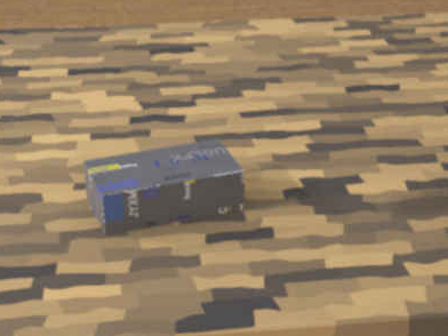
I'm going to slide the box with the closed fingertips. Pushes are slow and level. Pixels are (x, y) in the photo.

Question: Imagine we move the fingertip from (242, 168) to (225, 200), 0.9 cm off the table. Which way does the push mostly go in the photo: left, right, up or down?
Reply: down

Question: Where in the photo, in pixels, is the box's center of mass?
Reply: (164, 185)

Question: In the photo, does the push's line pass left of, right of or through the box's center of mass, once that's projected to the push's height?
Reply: Right of it

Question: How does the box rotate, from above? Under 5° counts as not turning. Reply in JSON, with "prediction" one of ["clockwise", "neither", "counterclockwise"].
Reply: {"prediction": "clockwise"}
